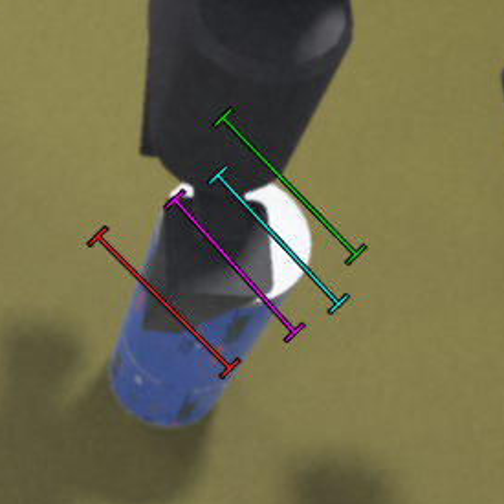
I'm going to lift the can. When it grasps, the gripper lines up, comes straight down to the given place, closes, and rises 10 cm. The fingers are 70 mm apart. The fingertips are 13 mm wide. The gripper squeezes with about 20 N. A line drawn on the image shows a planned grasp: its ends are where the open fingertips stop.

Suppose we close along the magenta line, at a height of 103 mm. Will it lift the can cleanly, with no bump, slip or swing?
Yes.
